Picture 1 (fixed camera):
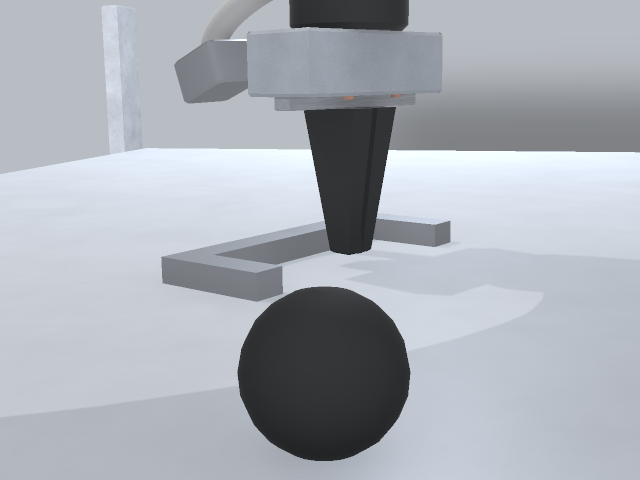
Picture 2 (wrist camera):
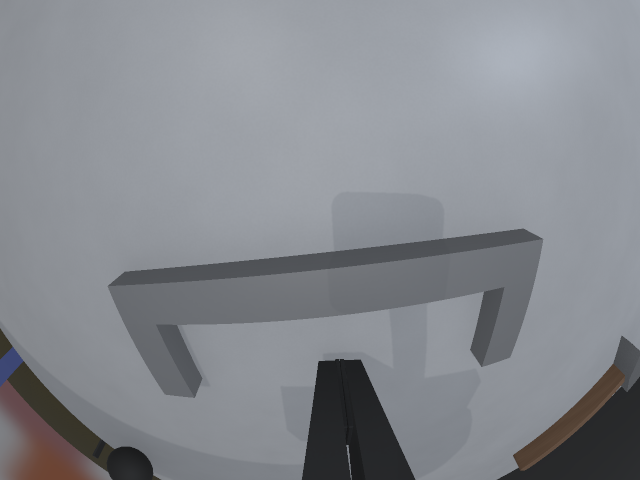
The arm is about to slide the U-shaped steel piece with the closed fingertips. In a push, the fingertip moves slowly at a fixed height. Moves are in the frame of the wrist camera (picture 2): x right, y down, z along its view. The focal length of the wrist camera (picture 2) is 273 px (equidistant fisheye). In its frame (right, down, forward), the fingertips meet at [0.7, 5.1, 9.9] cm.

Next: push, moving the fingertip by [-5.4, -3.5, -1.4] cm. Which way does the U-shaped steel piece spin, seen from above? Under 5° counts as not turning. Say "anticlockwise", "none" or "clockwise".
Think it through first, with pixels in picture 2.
The push goes from [338, 369] to [183, 285].
In picture 2, it goes mostly left.
The center of mass is at [330, 309].
The push's line passes below the center of mass.
Pushing left, below the center of mass, turns it clockwise.
Answer: clockwise
